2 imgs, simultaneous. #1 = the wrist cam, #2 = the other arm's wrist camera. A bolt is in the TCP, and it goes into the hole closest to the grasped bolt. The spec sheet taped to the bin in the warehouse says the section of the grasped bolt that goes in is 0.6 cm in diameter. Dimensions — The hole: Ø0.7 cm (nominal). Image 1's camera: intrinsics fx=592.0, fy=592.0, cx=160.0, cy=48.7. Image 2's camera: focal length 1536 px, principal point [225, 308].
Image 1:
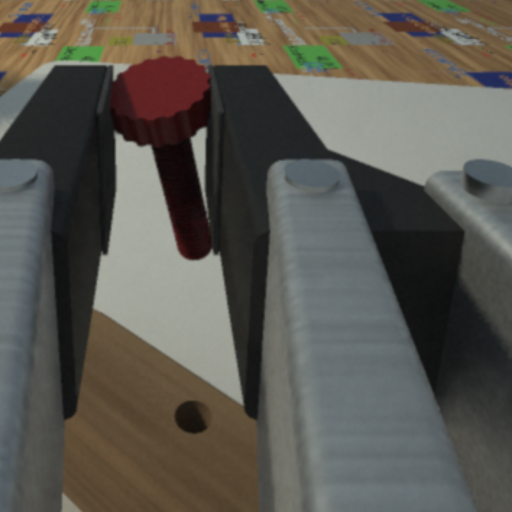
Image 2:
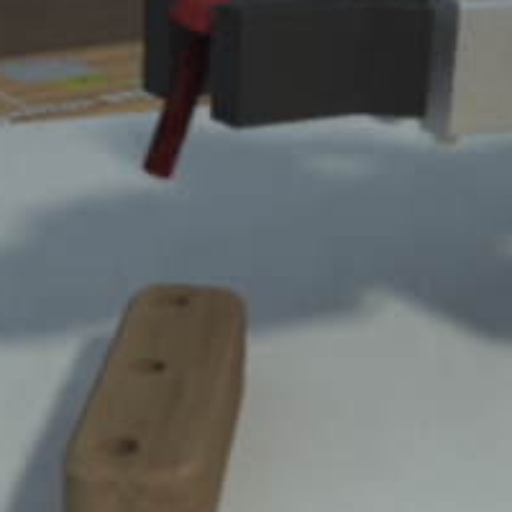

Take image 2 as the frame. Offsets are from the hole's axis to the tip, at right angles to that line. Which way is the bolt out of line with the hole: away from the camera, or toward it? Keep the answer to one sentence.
It is out of line away from the camera.

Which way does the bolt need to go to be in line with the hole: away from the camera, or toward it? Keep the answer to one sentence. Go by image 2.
It needs to go toward the camera.

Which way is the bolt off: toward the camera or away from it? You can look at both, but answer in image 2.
Away from the camera, 1 mm.

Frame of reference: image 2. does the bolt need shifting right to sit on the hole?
no

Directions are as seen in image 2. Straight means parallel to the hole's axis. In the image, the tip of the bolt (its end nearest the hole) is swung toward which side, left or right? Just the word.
left
